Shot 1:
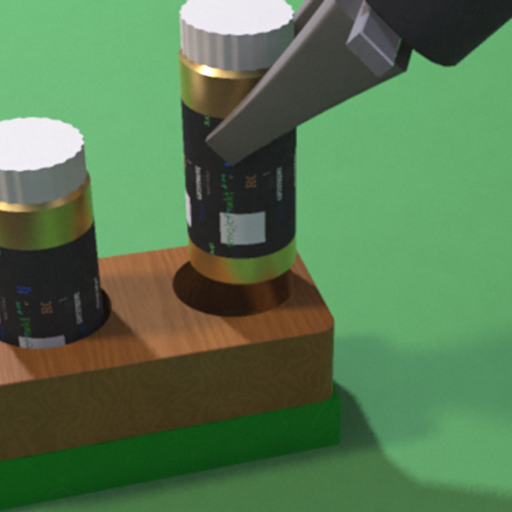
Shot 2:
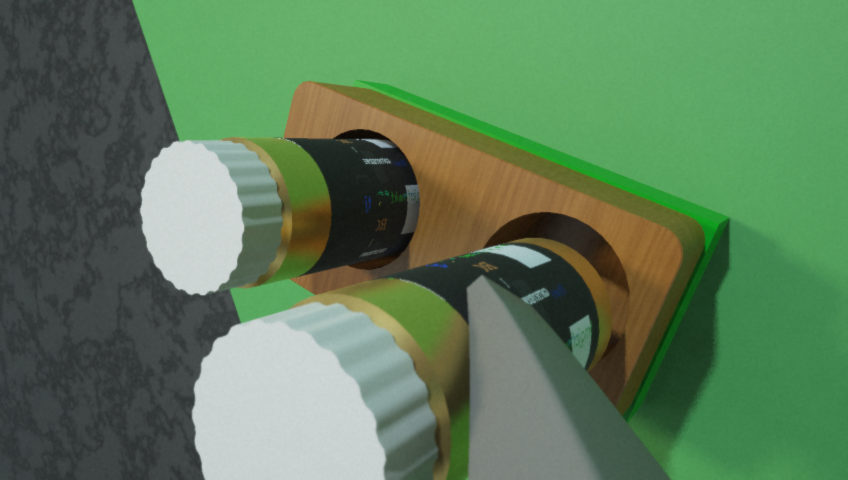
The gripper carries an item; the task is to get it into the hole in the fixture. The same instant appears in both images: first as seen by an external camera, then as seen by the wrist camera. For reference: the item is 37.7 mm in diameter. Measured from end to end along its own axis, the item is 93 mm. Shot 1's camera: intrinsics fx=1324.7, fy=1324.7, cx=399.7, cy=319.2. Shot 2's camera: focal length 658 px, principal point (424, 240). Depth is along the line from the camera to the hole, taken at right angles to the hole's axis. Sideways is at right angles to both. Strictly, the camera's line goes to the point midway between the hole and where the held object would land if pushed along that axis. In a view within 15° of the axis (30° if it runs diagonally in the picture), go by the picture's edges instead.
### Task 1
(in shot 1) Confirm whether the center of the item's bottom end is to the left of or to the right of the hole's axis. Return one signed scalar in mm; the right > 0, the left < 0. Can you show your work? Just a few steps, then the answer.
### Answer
Leading end at (242, 258), hole at (234, 281)
Gap along the axis ≈ 10.1 mm
Pushed straight in, it lands at (243, 282)
Its miss has a component of 8.8 px to the right
Scale that way ≈ 2.8 px/mm
Offset = 8.8 / 2.8 = 3.1 mm
Answer: 3.1
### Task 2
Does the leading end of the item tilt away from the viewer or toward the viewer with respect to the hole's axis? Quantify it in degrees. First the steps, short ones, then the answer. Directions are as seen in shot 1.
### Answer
If it were straight, the item would be seen about 57° from end-on
It's seen about 57° from end-on
Its back end leans 57 - 57 = 0°
Answer: 0 deg
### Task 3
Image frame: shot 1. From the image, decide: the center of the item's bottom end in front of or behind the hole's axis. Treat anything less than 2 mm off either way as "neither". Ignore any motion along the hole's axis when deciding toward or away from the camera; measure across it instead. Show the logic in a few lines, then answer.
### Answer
Shot 1: leading end at (242, 258), hole at (234, 281)
Shot 2: leading end at (540, 310), hole at (546, 293)
Let g be the gap along the axis, d the offset away from shot 1's camera, and s the offset to the right in shot 1
s ≈ 3.2 mm
In shot 1 it looks 8.1 mm out along the axis: 0.83 g + 0.56 d = 8.1
In shot 2 it looks 3.3 mm out along the axis: 0.41 g - 0.82 d - 0.39 s = 3.3
Solving: g = 10.1 mm, d = -0.5 mm
Answer: neither
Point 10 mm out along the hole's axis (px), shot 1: (233, 258)
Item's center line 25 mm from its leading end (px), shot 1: (241, 197)
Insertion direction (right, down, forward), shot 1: [-0.05, 0.81, 0.58]
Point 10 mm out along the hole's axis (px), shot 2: (532, 301)
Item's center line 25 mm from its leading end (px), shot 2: (497, 333)
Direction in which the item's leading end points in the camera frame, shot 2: [0.53, -0.11, 0.84]
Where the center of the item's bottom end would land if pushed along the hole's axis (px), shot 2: (554, 302)
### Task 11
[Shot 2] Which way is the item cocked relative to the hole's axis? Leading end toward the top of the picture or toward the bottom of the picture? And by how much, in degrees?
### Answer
0 deg
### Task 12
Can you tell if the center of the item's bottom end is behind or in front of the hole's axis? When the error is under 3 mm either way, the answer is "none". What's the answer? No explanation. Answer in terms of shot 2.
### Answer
none
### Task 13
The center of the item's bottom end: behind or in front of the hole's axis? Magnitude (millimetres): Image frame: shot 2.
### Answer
In front, 0.9 mm
